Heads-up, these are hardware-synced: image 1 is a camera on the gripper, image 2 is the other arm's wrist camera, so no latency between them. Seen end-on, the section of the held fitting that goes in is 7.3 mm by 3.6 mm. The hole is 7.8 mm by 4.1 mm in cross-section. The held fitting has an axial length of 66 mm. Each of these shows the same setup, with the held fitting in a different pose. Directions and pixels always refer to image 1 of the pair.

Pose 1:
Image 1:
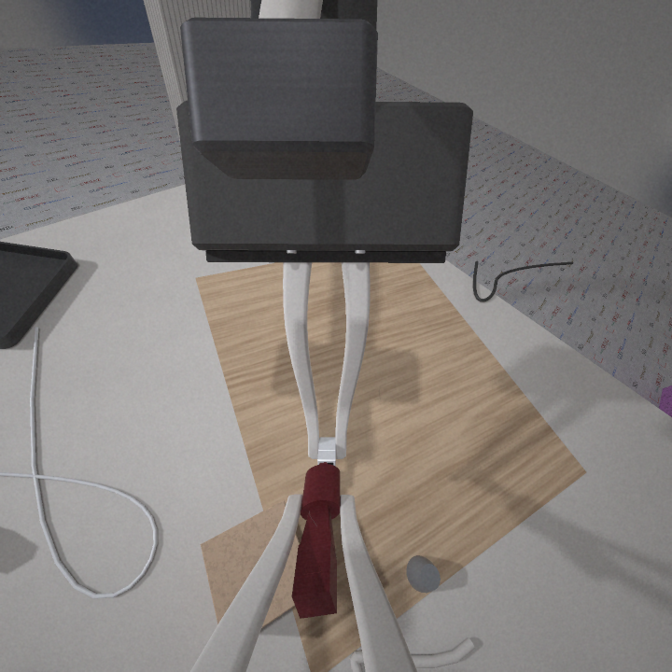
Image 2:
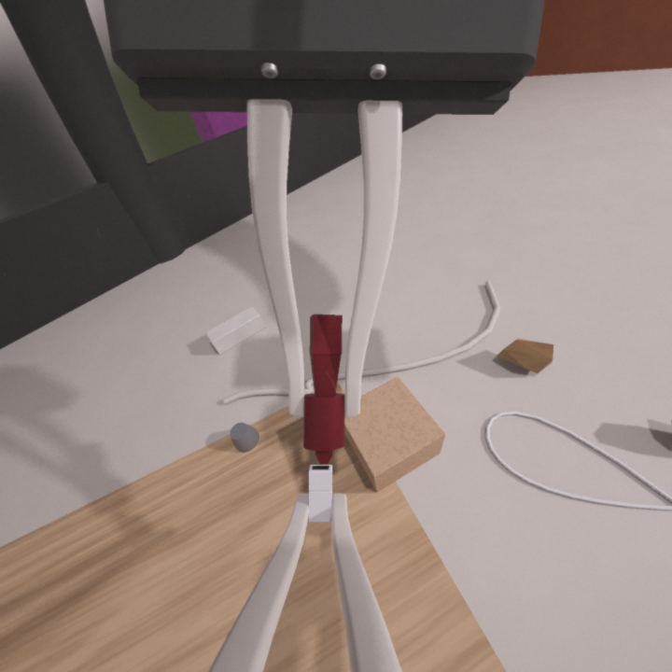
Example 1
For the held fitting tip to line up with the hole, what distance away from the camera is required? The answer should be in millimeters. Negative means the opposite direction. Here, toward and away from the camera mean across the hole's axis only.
4.0

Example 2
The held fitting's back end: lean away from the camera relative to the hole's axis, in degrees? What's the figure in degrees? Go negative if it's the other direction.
4.3

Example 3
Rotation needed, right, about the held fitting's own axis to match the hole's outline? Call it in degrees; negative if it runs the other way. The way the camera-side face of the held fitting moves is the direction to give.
12.5

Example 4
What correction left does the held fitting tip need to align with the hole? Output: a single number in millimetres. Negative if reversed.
-1.8

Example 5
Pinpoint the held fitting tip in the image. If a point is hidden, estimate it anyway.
(323, 463)

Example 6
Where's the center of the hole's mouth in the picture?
(326, 465)

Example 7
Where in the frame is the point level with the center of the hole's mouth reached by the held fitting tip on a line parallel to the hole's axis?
(323, 459)

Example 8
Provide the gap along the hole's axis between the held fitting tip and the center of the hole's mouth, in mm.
3.8 mm

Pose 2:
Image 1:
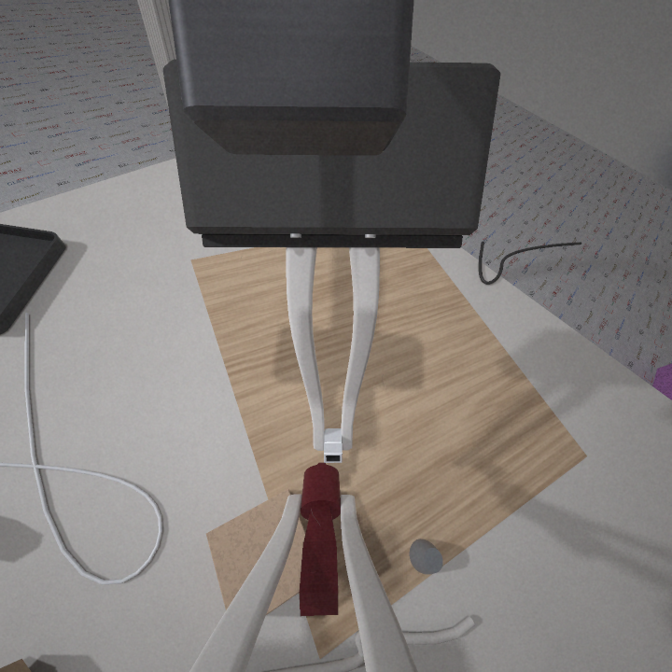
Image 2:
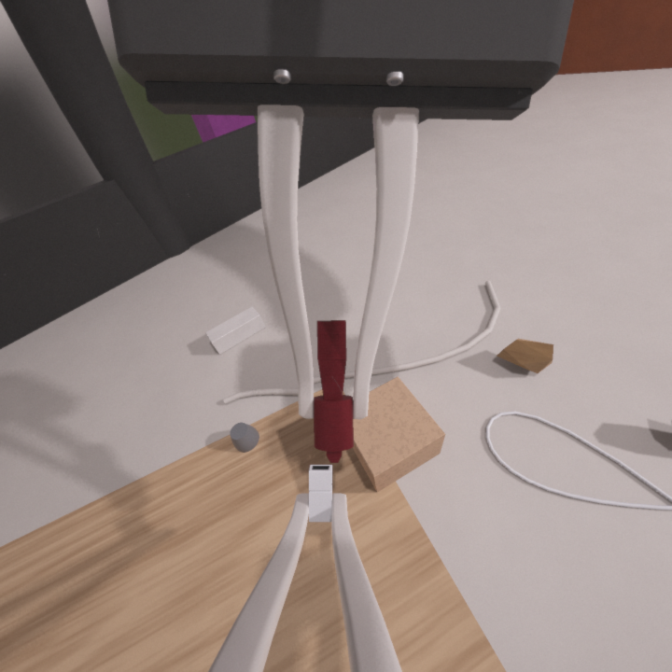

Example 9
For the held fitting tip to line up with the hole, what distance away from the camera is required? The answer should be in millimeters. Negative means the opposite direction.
-2.4

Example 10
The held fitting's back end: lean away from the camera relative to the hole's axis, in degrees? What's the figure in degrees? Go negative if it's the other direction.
-0.3

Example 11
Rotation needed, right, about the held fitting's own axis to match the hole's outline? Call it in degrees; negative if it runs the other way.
0.0

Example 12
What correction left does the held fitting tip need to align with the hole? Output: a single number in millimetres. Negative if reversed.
-6.2

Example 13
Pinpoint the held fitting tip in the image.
(321, 463)

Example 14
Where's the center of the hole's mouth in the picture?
(333, 458)

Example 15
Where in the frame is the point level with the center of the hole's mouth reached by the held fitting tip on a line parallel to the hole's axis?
(321, 461)

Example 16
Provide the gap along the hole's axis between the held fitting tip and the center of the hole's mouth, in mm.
1.5 mm

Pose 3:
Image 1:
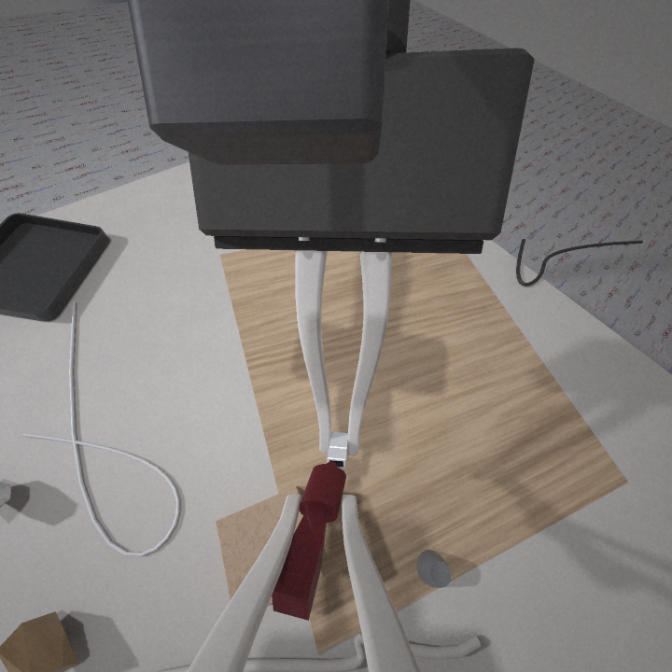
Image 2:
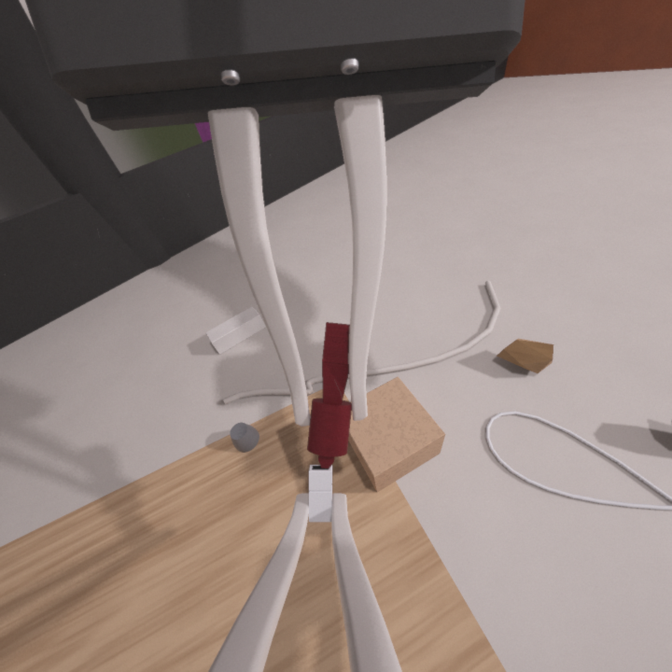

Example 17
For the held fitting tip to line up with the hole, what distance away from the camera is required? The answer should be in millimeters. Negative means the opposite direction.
0.3

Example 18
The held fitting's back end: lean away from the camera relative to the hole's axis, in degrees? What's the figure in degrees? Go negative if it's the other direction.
1.9

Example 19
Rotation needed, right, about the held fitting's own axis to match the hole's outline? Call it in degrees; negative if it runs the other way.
0.7

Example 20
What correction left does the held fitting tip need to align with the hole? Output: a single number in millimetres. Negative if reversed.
-2.2

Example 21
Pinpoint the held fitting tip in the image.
(332, 463)

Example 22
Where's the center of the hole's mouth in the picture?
(336, 463)

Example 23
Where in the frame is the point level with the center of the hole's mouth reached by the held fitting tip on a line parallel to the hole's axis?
(332, 462)

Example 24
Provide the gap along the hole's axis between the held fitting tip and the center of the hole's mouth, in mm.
0.4 mm

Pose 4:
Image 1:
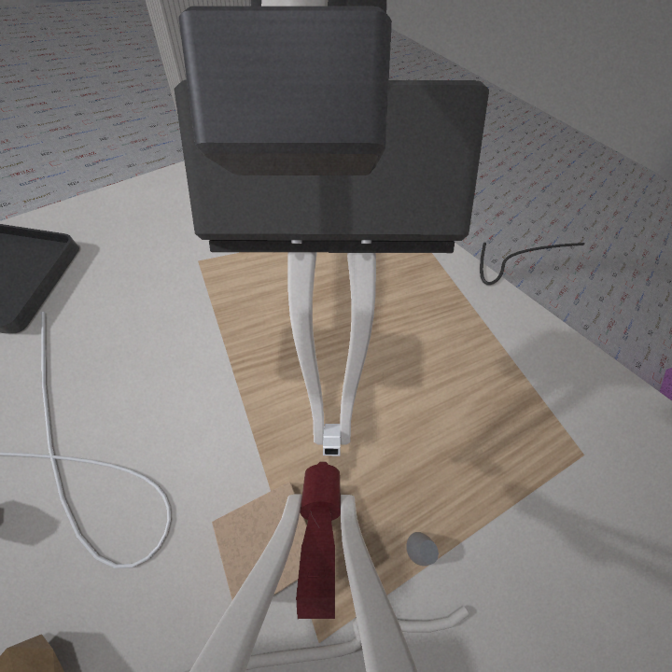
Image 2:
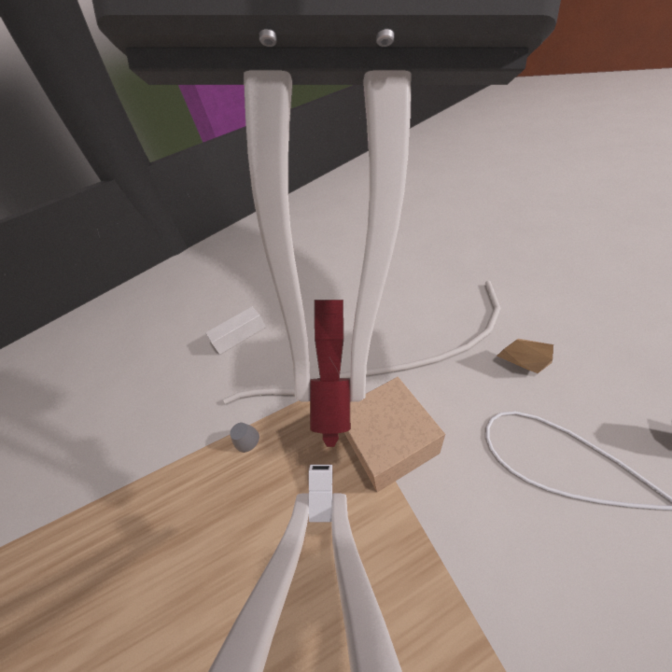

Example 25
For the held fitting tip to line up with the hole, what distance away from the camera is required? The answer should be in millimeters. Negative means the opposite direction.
0.9

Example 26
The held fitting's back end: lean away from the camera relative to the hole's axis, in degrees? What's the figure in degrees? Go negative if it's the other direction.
2.0

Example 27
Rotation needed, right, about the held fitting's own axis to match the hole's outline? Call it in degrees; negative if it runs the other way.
0.0

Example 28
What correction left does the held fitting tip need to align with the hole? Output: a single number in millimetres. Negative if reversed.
-4.6

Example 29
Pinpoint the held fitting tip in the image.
(322, 462)

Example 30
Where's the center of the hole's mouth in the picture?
(331, 451)

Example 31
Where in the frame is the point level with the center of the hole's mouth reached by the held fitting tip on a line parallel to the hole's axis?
(323, 449)

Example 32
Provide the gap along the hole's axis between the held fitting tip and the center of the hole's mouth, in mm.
10.4 mm

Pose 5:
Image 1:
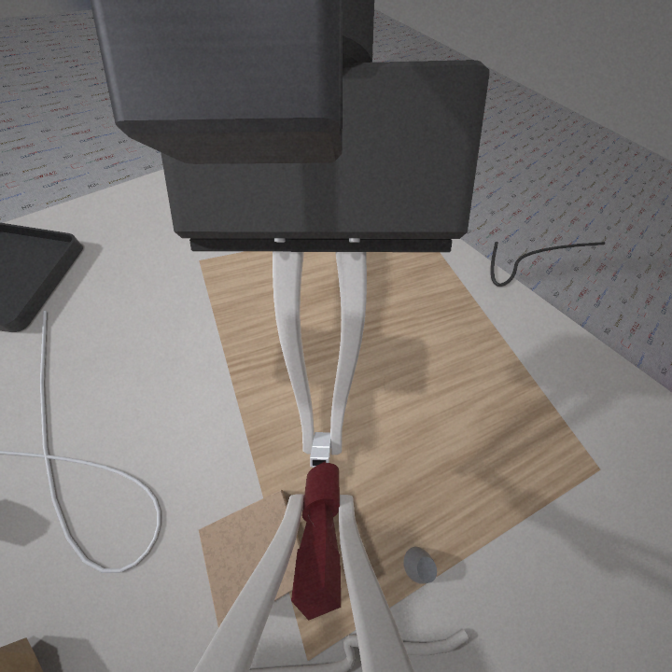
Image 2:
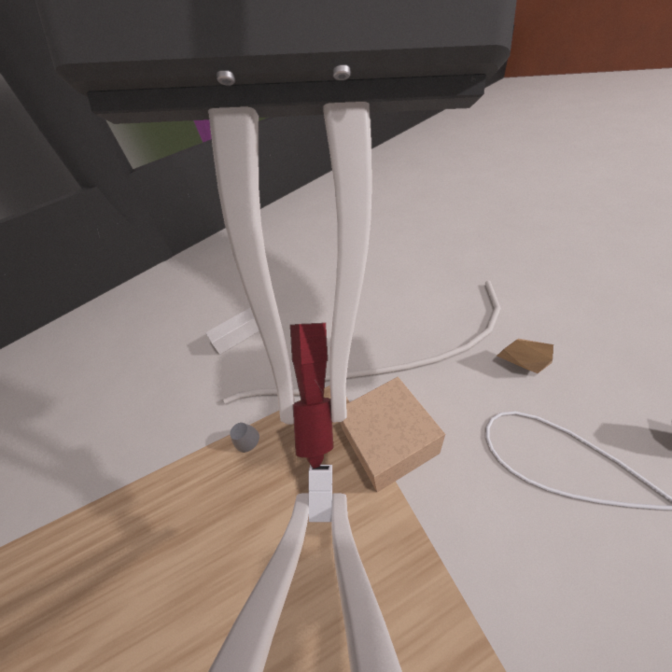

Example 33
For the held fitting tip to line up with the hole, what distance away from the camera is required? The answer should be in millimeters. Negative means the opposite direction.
-0.1

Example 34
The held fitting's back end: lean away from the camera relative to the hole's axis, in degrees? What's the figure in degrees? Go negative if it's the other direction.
-1.0

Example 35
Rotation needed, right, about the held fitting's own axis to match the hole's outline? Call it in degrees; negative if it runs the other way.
30.2

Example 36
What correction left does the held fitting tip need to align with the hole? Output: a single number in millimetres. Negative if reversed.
2.2

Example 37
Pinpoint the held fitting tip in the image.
(323, 463)

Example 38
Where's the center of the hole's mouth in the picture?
(319, 462)

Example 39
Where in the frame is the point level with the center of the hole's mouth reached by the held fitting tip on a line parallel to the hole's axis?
(323, 463)

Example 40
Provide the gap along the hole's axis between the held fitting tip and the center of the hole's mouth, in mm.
0.3 mm

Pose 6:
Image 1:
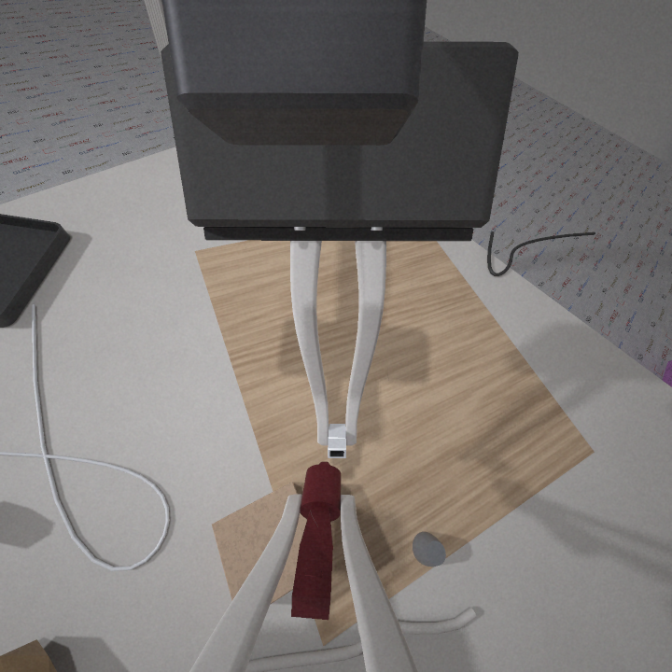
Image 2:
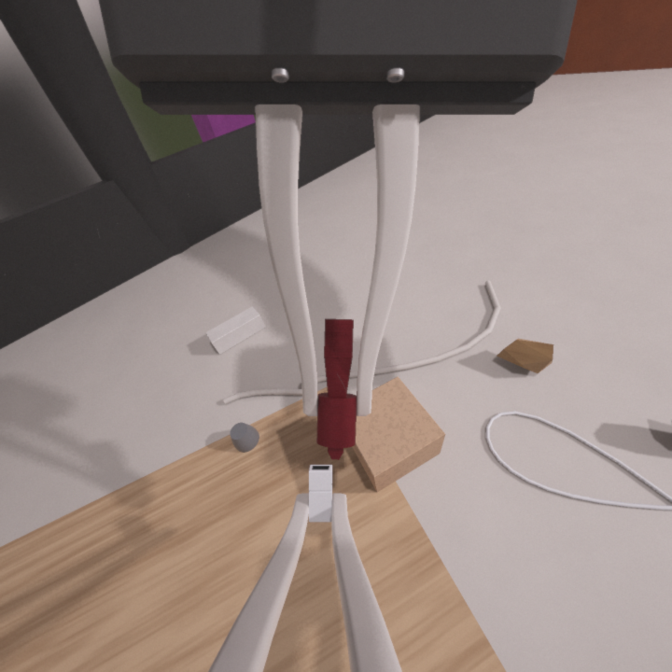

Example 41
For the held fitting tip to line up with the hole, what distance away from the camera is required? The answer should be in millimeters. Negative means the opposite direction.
-4.3

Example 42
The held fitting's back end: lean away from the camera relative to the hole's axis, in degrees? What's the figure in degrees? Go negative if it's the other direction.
0.1

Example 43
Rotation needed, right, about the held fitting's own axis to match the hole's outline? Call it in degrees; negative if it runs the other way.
-3.8

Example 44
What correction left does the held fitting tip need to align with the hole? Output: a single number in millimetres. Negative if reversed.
-6.7

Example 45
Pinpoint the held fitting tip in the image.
(324, 462)

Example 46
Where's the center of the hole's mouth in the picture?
(337, 453)

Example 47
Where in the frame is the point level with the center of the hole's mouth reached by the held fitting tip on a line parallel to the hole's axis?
(324, 459)

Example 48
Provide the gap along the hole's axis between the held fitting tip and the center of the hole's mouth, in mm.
2.2 mm
